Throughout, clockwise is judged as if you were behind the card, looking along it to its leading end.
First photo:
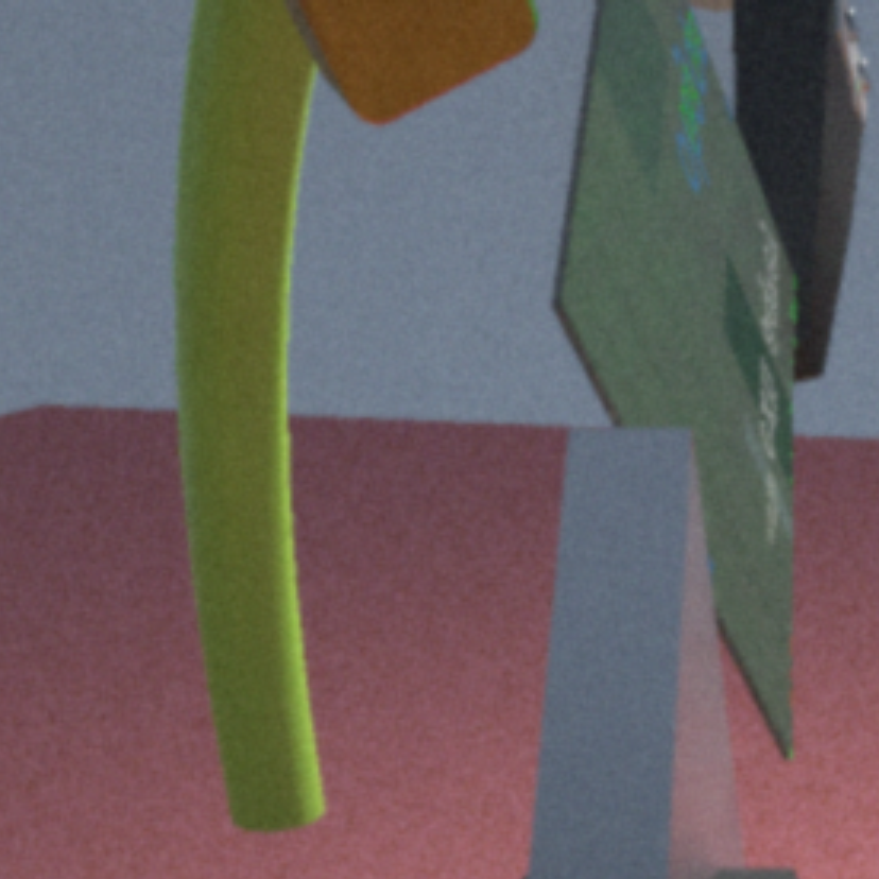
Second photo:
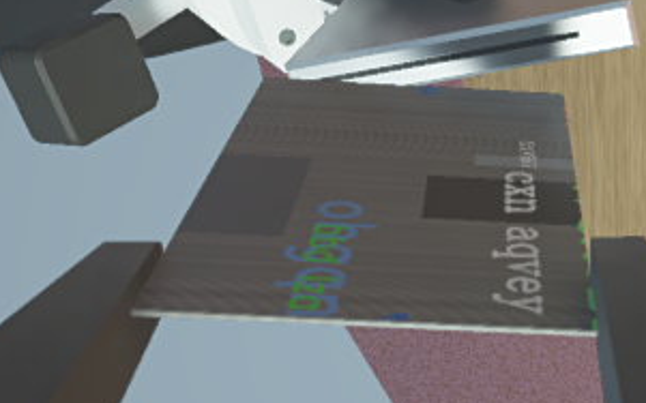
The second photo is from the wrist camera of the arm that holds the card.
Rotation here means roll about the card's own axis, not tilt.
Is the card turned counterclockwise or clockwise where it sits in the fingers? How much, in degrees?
Clockwise, 4 degrees

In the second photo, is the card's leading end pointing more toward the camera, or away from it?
Away
